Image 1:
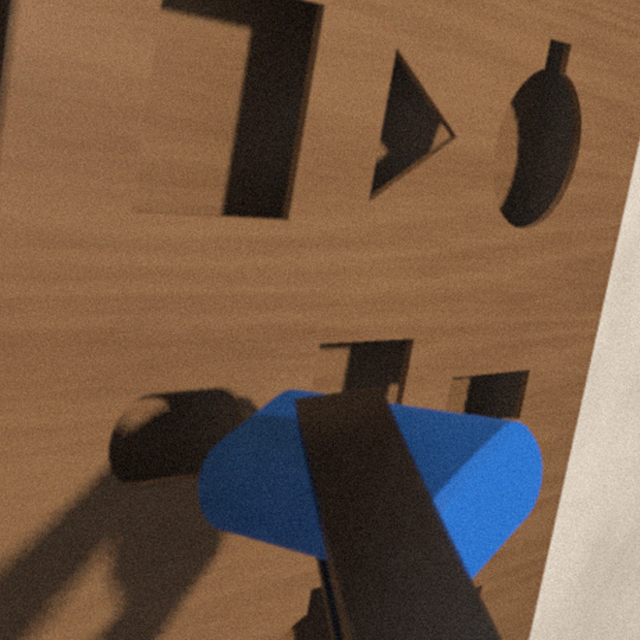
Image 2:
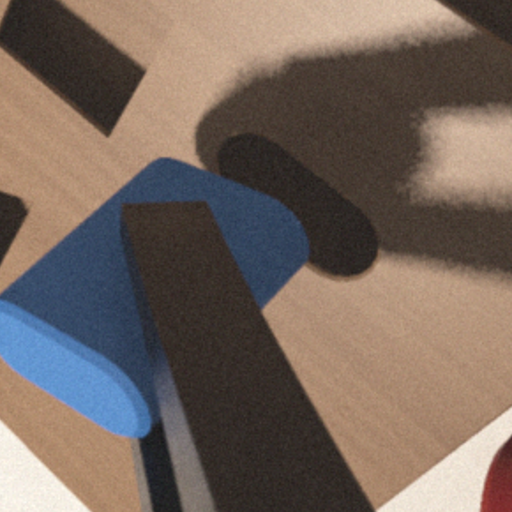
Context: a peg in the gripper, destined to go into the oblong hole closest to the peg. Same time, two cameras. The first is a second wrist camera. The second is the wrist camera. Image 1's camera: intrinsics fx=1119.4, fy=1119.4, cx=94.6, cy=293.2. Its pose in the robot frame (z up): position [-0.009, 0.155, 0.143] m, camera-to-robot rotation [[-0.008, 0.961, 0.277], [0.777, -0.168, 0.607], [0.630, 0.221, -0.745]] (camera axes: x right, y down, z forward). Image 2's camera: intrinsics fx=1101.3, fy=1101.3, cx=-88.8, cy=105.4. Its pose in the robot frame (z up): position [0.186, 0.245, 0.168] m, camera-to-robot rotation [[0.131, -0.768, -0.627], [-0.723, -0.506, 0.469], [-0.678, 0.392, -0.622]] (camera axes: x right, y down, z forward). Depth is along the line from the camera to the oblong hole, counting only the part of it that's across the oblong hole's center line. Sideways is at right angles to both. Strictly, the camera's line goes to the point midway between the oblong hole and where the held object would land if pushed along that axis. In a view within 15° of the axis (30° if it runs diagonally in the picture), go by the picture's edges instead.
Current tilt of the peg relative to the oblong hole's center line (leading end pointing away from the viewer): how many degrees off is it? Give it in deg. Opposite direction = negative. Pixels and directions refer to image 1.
4

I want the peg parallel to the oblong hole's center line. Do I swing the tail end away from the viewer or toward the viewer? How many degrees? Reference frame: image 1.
away, 4°

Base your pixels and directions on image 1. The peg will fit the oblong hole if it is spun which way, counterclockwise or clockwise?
clockwise

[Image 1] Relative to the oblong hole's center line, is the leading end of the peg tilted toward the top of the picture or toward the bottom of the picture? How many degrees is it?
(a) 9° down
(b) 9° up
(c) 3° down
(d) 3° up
a

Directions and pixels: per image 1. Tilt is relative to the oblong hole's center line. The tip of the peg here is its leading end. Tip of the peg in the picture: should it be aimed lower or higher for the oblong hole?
higher

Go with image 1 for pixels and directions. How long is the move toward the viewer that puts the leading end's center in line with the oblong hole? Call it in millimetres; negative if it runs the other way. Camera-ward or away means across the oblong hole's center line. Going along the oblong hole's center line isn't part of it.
6.3

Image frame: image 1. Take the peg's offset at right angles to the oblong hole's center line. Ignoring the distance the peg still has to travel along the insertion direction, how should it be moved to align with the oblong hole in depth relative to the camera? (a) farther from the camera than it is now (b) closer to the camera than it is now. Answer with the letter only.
b
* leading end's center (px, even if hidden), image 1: (255, 457)
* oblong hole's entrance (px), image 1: (180, 437)
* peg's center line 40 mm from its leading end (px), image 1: (474, 503)
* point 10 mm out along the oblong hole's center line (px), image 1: (222, 456)
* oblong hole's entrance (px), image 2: (291, 206)
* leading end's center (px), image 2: (226, 209)
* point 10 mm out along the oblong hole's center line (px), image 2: (262, 234)
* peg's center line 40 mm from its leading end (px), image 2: (68, 361)
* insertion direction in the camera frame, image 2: [0.68, -0.39, 0.62]
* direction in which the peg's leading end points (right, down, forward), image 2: [0.71, -0.50, 0.49]
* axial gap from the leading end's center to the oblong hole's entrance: 11.4 mm
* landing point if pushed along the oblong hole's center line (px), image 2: (260, 179)
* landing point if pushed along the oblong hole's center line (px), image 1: (207, 435)

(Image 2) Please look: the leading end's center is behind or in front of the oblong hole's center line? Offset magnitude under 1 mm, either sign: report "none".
none

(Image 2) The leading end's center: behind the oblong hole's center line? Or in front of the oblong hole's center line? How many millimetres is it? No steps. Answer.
behind, 0.5 mm

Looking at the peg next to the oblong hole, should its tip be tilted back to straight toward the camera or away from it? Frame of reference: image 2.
Its tip should be tilted back away from the camera.

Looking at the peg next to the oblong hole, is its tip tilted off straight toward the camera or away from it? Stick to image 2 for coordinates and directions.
Its tip is tilted off toward the camera.
